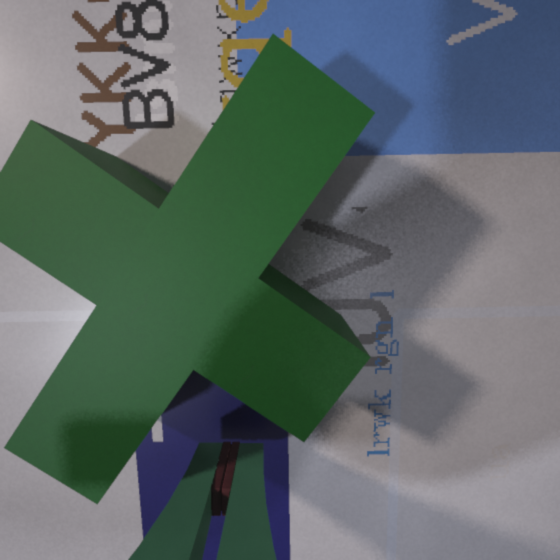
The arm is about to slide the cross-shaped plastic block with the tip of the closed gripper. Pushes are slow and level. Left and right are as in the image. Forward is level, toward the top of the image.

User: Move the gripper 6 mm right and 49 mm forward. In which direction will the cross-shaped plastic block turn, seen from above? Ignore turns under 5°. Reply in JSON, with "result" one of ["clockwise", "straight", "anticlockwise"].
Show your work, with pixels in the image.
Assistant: The push goes from (232, 452) to (259, 227).
In the image, it goes mostly up.
The center of mass is at (196, 279). Projected to the push's height, it's at (204, 274).
The push's line passes right of the center of mass.
Pushing up, right of the center of mass, turns it counterclockwise.
Answer: {"result": "anticlockwise"}

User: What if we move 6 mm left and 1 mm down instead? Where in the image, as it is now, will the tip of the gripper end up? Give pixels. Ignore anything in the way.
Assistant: (206, 449)

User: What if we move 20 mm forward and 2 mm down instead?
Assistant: (231, 362)
